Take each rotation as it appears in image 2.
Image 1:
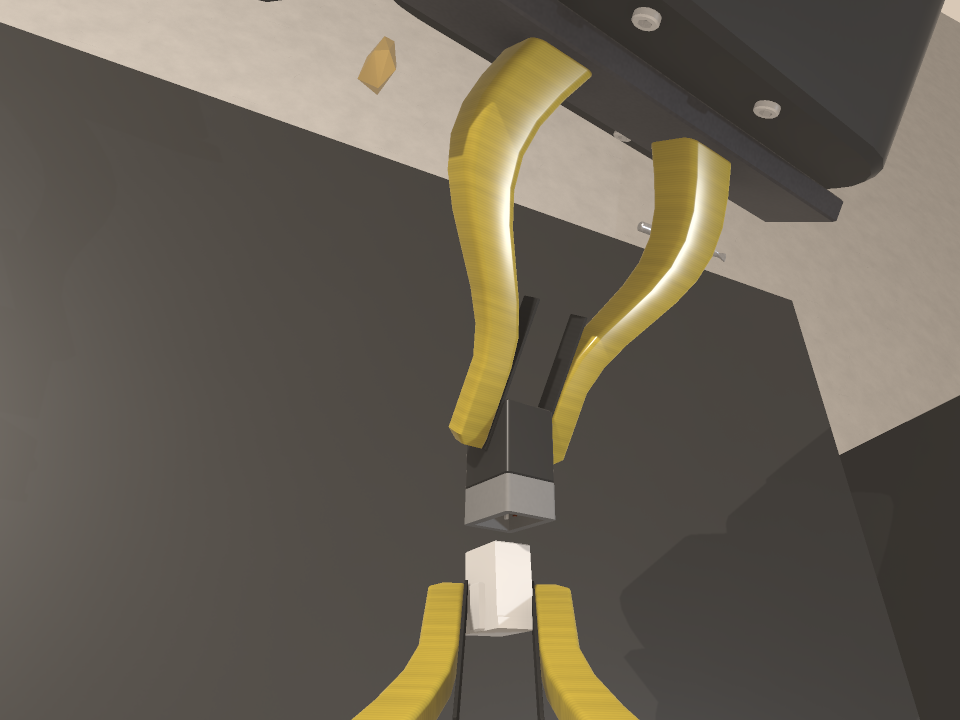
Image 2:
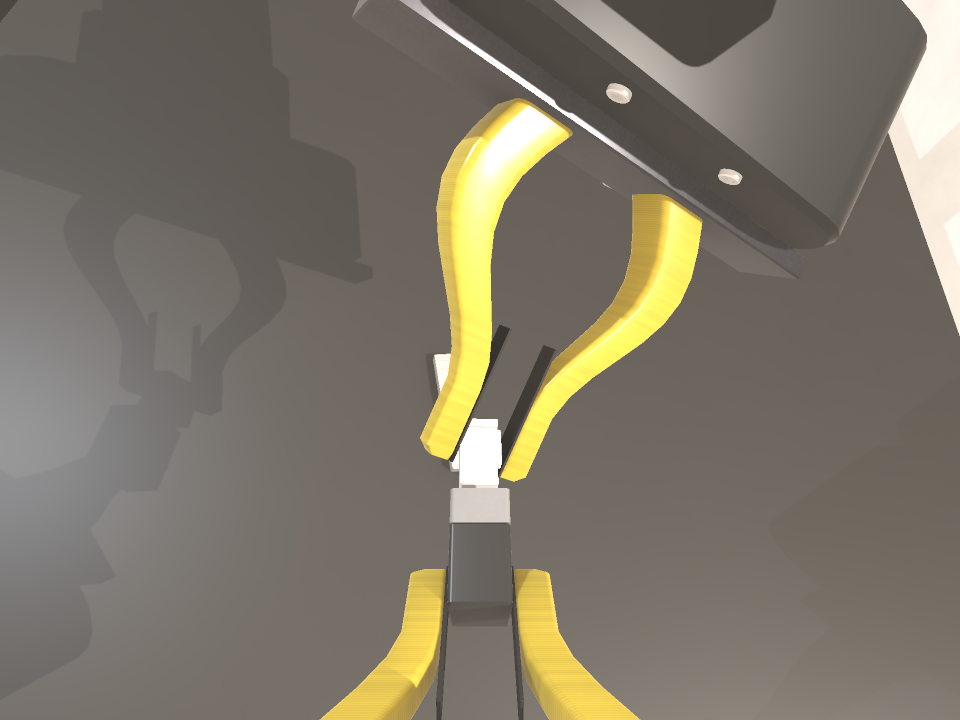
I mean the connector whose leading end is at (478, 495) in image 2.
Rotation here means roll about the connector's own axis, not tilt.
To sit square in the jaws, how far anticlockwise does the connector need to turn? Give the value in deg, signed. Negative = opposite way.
-32
